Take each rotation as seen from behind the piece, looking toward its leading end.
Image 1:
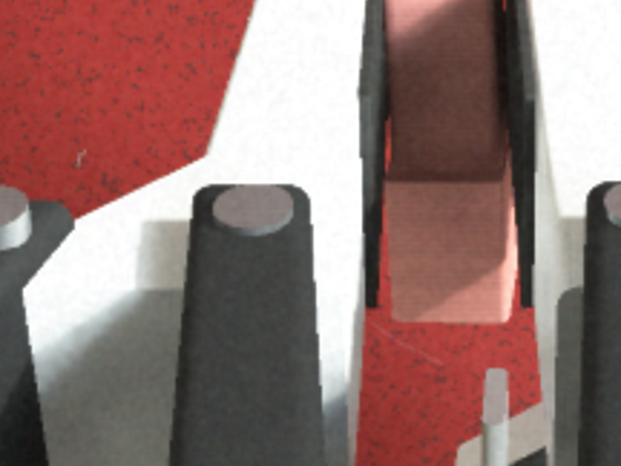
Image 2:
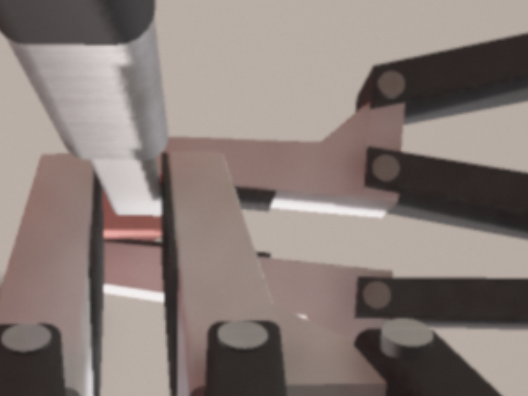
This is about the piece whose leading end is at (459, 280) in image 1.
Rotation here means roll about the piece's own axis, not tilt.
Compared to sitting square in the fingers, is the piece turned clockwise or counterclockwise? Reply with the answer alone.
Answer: Clockwise
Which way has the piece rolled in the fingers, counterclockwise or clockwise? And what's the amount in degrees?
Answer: Clockwise, 7°
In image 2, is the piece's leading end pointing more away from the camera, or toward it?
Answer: Toward
